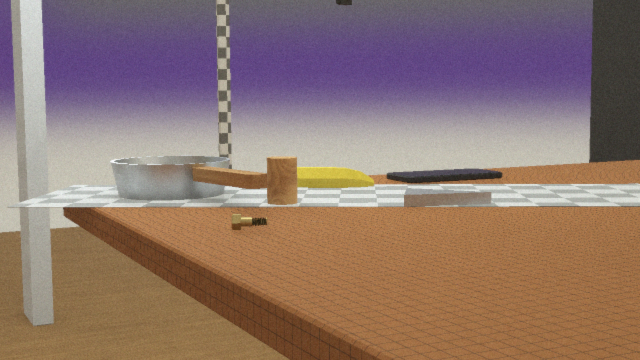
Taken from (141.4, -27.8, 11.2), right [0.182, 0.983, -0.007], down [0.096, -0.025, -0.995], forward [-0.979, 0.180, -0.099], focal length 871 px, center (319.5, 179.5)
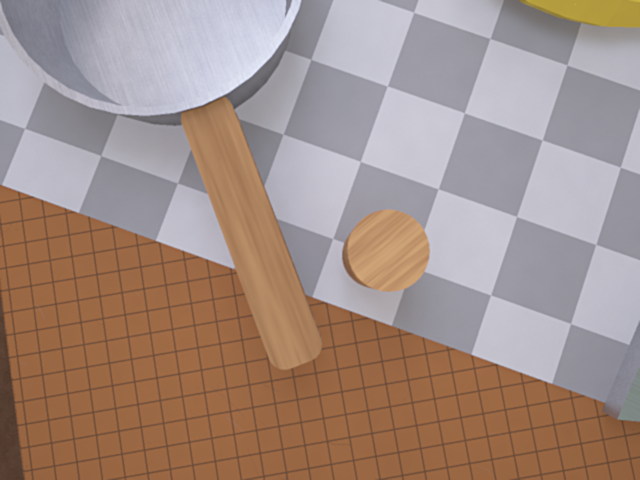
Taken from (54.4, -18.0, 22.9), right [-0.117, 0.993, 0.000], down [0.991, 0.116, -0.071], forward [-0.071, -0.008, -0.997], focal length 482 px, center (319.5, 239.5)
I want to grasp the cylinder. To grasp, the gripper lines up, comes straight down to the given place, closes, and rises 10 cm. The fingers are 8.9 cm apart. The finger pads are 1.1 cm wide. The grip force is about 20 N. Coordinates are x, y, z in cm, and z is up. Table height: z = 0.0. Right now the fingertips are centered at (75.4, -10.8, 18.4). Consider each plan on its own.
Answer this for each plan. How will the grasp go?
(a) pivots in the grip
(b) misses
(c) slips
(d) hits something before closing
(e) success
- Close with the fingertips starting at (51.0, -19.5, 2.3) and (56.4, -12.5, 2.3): e
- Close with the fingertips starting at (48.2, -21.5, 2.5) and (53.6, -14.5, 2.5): d
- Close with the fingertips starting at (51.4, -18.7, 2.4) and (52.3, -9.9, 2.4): c
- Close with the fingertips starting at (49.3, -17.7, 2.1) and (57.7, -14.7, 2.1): e
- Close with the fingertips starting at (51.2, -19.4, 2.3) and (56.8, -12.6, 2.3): e
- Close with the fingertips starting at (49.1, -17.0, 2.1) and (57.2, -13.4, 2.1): e
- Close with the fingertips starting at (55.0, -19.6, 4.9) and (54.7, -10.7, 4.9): b
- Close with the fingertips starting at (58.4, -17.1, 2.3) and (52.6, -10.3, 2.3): b
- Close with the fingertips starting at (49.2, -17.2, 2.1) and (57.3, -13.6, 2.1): e
